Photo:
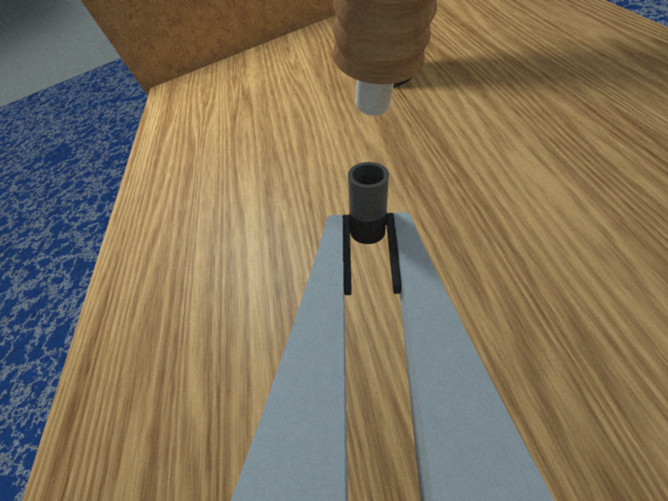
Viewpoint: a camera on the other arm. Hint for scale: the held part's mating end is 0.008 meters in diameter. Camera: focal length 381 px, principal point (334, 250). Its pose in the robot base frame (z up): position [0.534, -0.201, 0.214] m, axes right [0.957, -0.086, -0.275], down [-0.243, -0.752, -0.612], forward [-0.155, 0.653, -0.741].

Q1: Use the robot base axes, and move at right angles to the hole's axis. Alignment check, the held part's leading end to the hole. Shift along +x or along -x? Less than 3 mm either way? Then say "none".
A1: none
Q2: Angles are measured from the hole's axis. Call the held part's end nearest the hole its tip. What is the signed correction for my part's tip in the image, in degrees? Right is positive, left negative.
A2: 5°
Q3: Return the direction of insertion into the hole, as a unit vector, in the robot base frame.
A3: [-0.22, 0.00, -0.98]
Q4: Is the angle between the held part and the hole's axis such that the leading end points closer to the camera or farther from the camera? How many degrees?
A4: Farther, 11°
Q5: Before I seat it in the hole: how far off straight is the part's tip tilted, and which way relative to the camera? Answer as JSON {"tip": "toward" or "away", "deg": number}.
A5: {"tip": "away", "deg": 11}
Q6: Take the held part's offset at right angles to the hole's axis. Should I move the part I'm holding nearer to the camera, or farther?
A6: I should move it farther.
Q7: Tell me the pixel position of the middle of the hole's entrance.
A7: (368, 174)
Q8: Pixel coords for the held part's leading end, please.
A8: (372, 104)
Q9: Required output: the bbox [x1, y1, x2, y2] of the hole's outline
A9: [352, 164, 384, 184]
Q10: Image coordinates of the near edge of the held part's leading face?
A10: (372, 116)
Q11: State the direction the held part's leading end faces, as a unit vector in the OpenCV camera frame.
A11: [-0.01, 0.49, 0.87]
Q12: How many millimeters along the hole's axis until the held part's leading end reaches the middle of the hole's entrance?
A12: 23.3 mm
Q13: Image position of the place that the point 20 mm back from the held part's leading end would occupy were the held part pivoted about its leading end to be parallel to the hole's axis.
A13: (374, 4)
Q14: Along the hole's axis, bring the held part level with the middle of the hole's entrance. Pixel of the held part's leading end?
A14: (371, 184)
